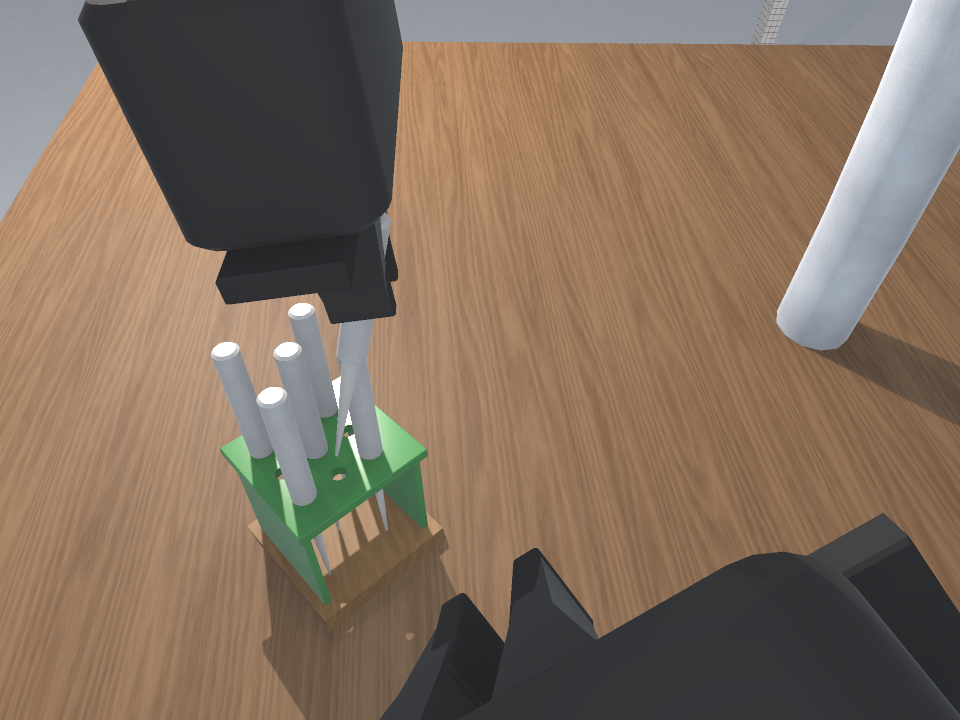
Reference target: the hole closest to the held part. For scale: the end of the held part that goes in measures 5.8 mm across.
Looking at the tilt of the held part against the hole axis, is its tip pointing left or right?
left

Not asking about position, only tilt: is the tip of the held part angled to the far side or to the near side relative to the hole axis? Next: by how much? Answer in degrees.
far side, 9°

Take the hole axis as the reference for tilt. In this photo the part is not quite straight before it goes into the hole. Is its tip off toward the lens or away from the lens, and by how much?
Away from the lens, 9°
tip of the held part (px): (336, 455)
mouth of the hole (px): (338, 473)
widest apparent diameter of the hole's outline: 17 px
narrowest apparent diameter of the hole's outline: 13 px
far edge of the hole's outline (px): (337, 467)
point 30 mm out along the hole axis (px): (324, 421)
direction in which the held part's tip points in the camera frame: [-0.23, 0.66, 0.71]
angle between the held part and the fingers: 21°
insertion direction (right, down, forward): [0.02, 0.73, 0.69]
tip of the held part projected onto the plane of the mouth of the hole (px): (341, 474)
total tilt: 15°
